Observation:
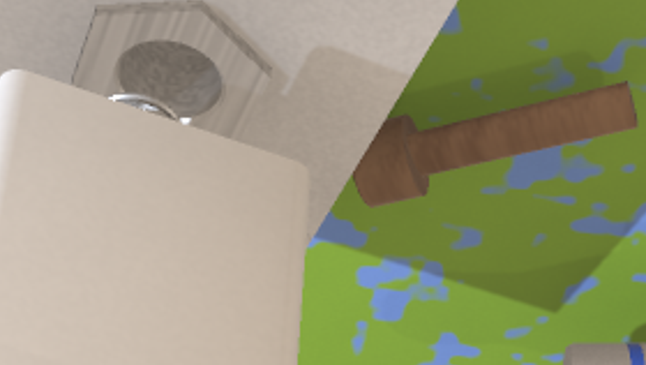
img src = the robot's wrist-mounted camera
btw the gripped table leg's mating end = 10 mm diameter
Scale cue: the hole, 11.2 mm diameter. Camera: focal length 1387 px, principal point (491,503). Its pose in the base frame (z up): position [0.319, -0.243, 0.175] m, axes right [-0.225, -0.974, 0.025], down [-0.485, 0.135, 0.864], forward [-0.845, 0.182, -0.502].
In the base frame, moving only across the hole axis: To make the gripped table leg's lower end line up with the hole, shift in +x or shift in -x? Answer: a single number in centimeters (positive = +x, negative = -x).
-0.11
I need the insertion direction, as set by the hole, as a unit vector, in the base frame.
[0.00, 0.00, -1.00]
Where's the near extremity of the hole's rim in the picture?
(175,45)
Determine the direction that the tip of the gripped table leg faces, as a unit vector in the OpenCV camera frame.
[-0.03, -0.86, 0.50]
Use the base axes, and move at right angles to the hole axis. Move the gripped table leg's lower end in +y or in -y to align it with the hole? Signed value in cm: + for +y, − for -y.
-0.26
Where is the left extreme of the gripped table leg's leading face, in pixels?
(92,115)
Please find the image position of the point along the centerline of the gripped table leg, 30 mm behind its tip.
(106,351)
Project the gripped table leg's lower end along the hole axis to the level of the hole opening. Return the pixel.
(144,80)
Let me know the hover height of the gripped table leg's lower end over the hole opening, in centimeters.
0.66 cm
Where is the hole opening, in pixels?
(170,83)
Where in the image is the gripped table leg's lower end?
(138,124)
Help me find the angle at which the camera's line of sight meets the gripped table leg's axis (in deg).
46°
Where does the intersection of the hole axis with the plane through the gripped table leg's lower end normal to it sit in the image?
(164,127)
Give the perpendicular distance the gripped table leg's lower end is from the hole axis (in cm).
0.28 cm
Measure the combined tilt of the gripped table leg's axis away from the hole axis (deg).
0°
